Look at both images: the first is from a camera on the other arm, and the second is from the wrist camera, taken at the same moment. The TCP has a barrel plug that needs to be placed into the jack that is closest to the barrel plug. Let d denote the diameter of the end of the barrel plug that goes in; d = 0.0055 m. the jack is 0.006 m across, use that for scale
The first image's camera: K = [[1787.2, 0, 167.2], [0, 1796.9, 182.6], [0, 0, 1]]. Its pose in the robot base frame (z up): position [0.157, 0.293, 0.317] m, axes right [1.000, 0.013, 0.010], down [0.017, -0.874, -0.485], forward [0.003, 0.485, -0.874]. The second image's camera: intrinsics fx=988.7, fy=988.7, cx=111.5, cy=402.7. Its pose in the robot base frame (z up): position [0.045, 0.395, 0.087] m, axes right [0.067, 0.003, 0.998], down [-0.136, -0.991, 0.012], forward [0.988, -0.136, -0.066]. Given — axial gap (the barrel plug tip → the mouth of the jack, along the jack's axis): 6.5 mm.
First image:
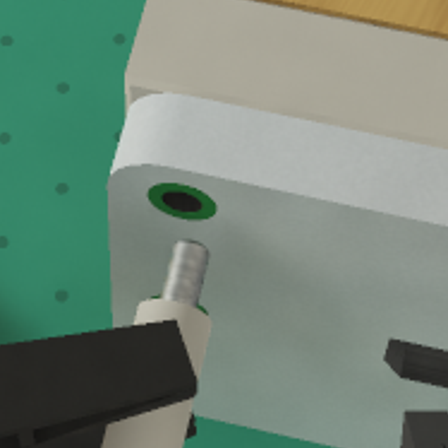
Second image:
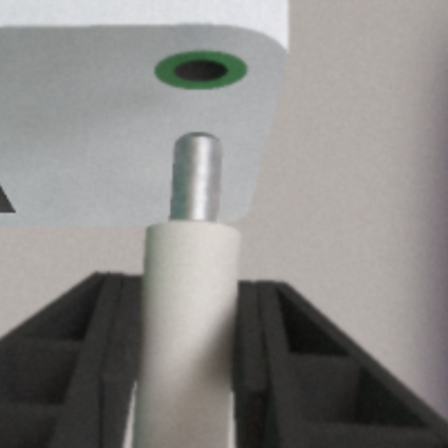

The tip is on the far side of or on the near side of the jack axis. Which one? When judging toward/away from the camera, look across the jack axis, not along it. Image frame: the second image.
far side

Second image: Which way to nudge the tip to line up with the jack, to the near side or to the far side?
near side

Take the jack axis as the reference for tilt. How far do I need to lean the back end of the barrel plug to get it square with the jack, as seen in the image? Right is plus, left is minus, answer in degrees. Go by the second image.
3°

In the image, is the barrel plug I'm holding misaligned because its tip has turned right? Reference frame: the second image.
Yes

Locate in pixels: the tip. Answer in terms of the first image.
(192, 245)

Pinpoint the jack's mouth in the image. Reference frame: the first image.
(182, 201)

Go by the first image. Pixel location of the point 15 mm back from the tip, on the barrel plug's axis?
(168, 341)

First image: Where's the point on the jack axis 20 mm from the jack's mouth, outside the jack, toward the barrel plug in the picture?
(149, 324)

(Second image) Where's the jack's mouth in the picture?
(200, 70)

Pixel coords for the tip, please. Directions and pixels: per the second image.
(199, 138)

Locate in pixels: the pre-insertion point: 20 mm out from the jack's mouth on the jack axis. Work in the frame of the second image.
(198, 248)

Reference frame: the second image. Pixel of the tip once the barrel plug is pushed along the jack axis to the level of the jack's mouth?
(199, 82)

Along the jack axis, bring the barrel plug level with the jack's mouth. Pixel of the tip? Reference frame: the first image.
(202, 206)
